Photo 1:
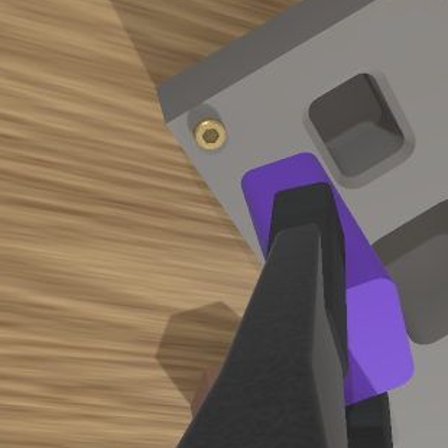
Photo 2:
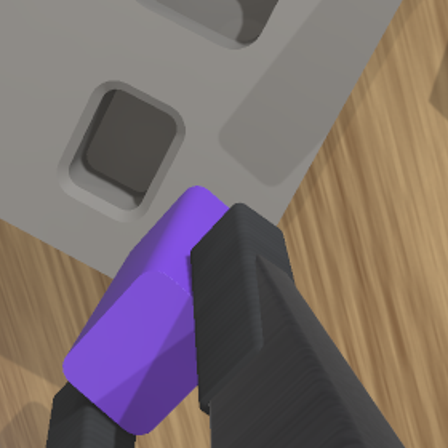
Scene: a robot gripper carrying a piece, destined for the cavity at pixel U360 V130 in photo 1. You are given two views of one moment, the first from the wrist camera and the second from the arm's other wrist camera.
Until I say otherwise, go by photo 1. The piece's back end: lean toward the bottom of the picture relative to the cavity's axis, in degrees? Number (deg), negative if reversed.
-1

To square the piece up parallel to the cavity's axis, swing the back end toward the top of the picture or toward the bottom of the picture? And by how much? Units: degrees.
down, 1°

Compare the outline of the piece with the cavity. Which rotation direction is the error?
Clockwise

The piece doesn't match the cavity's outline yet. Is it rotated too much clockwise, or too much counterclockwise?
It's rotated too much clockwise.

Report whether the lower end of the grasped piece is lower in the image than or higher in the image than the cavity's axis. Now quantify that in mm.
lower, 4.6 mm

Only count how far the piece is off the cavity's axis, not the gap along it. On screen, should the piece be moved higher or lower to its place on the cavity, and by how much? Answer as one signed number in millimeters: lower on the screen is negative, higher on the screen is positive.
+4.6 mm
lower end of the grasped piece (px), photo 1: x=289, y=207
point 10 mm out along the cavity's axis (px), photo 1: x=378, y=153
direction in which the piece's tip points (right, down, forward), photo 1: [-0.27, -0.41, 0.87]
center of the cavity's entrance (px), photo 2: x=120, y=152
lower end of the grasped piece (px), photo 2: x=190, y=249
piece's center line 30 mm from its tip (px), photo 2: x=156, y=329
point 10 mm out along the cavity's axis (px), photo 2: x=107, y=165
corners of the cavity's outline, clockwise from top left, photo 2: x=107, y=84, x=181, y=123, x=132, y=218, x=60, y=180
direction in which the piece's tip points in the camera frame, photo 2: [0.18, -0.21, 0.96]
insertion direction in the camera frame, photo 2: [0.17, -0.20, 0.97]
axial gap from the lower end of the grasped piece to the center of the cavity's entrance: 16.3 mm
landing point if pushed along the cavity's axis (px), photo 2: x=202, y=220
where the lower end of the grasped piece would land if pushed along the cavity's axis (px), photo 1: x=268, y=164
